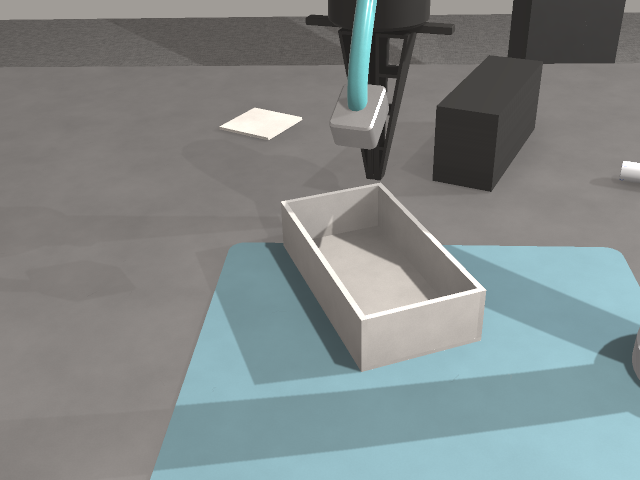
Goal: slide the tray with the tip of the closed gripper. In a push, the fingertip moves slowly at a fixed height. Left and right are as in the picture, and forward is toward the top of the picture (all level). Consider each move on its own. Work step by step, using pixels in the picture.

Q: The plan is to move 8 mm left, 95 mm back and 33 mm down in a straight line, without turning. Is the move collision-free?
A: Path of the gripper's tip: (375, 176) to (372, 270)
Height above the table: 38 mm to 5 mm
After 10 mm, a finger hits the tray at (380, 182).
Answer: No.

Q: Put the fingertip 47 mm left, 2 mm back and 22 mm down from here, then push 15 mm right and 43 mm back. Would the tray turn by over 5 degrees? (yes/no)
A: Center of mass: (372, 272)
Path: (320, 202) to (339, 226)
Looking along the push, its line passes 1 mm left of the center of mass.
That leaves almost no lever to turn it.
Answer: no

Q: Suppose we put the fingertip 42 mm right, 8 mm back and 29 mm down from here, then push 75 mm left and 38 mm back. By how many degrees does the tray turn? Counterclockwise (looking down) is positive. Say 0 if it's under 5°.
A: Center of mass: (372, 272)
Path: (424, 210) to (338, 234)
Looking along the push, its line passes 69 mm right of the center of mass.
Pushing on the right turns it counterclockwise.
Answer: 25

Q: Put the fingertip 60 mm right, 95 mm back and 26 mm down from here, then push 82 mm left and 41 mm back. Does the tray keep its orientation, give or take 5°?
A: Center of mass: (372, 272)
Path: (462, 260) to (355, 294)
Looking along the push, its line passes 17 mm left of the center of mass.
Pushing on the left turns it clockwise.
Answer: No

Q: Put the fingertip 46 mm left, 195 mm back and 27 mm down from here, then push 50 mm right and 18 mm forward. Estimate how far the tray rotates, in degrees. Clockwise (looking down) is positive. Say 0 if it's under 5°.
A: Center of mass: (372, 272)
Path: (323, 349) to (398, 330)
Looking along the push, its line passes 67 mm right of the center of mass.
Pushing on the right turns it counterclockwise.
Answer: -22

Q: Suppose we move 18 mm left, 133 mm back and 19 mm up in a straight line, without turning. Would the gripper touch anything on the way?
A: Path of the gripper's tip: (375, 176) to (362, 238)
Height above the table: 38 mm to 57 mm
After 10 mm, a finger hits the tray at (379, 183).
Answer: Yes
